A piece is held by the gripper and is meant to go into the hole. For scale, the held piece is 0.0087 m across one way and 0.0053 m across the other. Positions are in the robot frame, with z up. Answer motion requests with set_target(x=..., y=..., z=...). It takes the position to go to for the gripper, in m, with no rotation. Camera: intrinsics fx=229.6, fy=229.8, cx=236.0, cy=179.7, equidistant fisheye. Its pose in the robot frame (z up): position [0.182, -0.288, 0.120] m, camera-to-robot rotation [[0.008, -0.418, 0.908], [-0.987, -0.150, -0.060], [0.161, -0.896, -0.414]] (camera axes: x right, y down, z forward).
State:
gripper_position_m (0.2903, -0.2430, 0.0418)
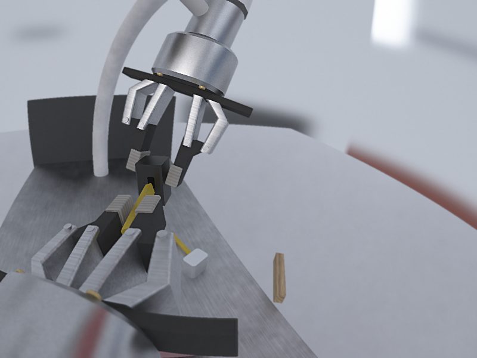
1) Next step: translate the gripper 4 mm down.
set_target(x=0.2903, y=-0.2430, z=0.0378)
